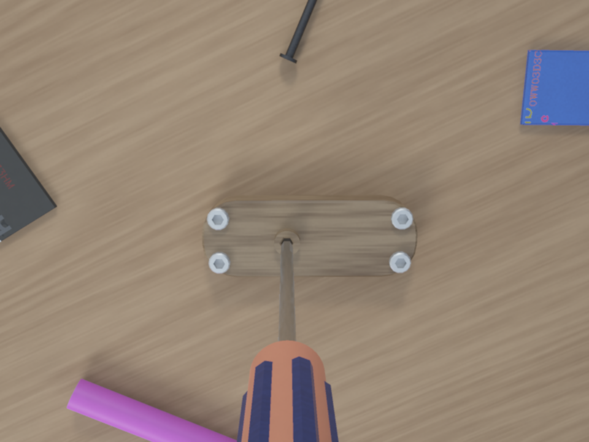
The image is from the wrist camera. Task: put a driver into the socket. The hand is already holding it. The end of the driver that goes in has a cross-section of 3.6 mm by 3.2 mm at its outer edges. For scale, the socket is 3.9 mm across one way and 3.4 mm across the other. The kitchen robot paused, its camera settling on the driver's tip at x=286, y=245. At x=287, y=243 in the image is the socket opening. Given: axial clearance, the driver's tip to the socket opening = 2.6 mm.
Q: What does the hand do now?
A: It's lined up and straight, so slide it straight in.
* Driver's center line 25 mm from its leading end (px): x=286, y=272
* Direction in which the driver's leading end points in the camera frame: [-0.01, -0.25, 0.97]
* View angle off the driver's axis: 17°
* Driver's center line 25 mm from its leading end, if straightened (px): x=286, y=272
